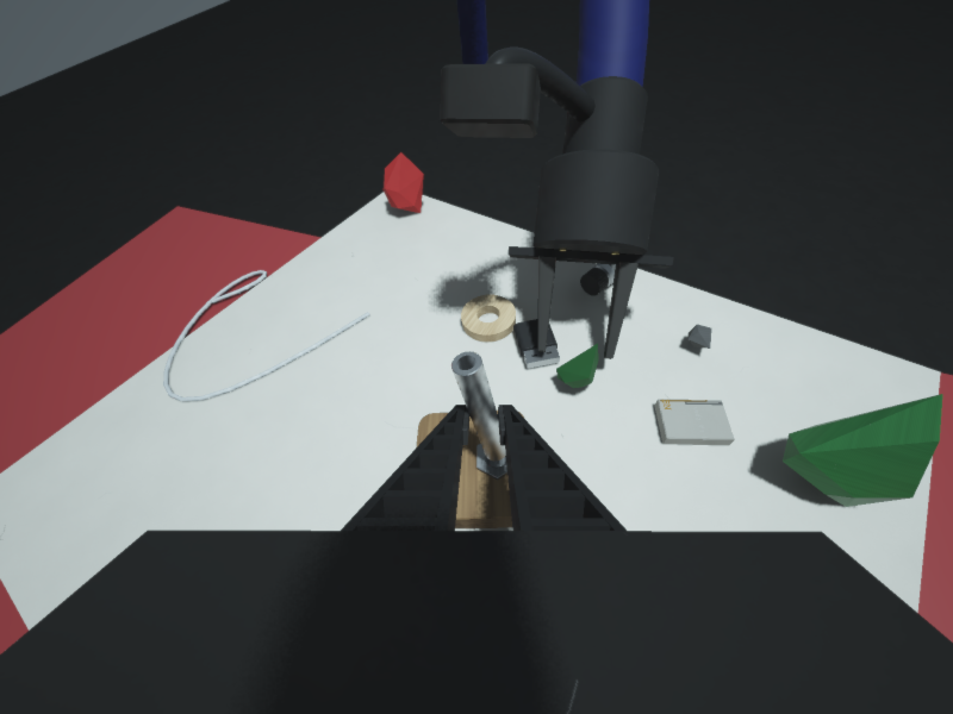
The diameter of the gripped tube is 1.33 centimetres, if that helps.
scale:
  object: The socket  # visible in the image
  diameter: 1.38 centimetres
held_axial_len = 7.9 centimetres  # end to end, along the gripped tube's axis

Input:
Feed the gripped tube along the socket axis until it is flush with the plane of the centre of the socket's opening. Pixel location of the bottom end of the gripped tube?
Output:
x=496, y=456

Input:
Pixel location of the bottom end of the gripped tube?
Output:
x=495, y=450

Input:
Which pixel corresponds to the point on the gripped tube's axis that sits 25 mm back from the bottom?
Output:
x=488, y=427

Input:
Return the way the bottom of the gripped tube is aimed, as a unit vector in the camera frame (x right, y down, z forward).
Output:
[0.18, 0.62, 0.76]

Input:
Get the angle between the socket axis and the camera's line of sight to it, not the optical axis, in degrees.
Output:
23°

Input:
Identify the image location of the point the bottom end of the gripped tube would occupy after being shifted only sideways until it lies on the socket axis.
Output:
x=495, y=448

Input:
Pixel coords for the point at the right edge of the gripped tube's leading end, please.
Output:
x=507, y=448

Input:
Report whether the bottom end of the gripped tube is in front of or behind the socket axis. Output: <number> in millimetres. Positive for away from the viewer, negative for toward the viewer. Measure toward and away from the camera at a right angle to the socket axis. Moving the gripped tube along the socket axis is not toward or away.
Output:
-1

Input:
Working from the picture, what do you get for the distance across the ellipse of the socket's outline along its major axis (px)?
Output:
23 px

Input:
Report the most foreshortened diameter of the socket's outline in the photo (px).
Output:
22 px

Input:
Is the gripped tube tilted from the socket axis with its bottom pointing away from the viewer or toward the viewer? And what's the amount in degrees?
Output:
toward, 5°

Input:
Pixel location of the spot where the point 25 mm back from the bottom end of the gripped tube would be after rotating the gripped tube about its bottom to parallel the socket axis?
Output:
x=493, y=430

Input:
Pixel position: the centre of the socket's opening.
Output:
x=496, y=455

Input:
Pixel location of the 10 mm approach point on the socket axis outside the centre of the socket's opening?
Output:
x=495, y=448

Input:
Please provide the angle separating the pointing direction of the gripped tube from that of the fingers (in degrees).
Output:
57°

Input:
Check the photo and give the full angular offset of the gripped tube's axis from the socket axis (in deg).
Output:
7°
